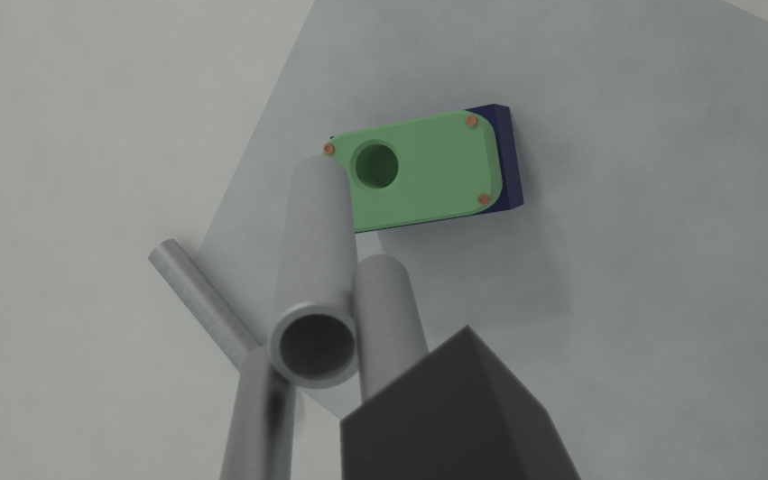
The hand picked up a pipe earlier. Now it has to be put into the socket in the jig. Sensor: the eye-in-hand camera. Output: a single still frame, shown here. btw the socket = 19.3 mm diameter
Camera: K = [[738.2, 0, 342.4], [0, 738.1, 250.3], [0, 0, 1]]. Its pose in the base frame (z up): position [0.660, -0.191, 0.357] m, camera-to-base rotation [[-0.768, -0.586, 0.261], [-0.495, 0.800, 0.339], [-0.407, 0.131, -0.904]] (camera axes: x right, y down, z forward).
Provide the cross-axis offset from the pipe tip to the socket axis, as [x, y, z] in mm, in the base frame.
[5.9, -1.6, 0.3]

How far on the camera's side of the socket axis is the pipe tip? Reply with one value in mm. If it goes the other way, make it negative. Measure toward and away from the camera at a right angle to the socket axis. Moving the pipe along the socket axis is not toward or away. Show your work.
Tip at [320, 183], socket at [375, 166]
Gap along the axis ≈ 78.4 mm
Pushed straight in, it lands at [384, 177]
Its miss has a component of 8.5 px closer to the camera
Scale that way ≈ 2.25 px/mm
Offset = 8.5 / 2.25 = 3.8 mm
Answer: 3.8

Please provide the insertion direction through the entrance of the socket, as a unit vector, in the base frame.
[0.07, 0.06, -1.00]

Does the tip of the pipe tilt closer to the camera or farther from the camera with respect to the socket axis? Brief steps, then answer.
Tip at [320, 183]
50 mm back along its center line: [319, 237]
If it were straight, that would be at [253, 189]
The difference has a component of 55.1 px closer to the camera
At about 3.48 px/mm, that's 55.1 / 3.48 = 15.8 mm
Its back end leans asin(15.8 / 50) = 18° that way, so its tip points farther from the camera
Answer: Farther

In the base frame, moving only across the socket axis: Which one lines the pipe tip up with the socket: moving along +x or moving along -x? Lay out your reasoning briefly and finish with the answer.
Move down in the image ≈ -4.9 mm, along [-0.61, 0.80, 0.01]
Move farther from the camera ≈ 3.8 mm, along [0.79, 0.60, 0.09]
x: -4.9 × -0.61 + 3.8 × 0.79 = 6.0 mm
Answer: +x

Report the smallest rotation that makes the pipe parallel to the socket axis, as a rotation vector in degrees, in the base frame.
[1, 25, 2]

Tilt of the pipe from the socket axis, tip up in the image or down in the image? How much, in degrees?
Up, 16 degrees

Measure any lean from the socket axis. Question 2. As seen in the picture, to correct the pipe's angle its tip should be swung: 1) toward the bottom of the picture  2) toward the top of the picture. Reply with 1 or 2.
1

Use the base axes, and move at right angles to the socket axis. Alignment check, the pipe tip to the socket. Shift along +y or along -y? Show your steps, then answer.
Move down in the image ≈ -4.9 mm, along [-0.61, 0.80, 0.01]
Move farther from the camera ≈ 3.8 mm, along [0.79, 0.60, 0.09]
y: -4.9 × 0.8 + 3.8 × 0.6 = -1.6 mm
Answer: -y

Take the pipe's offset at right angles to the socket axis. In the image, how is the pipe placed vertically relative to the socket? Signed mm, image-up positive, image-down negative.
-4.9 mm

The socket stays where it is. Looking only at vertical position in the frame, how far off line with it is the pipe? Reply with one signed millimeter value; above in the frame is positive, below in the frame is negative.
-4.9 mm

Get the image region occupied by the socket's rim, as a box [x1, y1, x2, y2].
[354, 143, 397, 189]

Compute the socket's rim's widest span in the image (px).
45 px

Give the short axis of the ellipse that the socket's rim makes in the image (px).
43 px

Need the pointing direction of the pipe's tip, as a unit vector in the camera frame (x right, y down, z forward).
[-0.02, -0.37, 0.93]
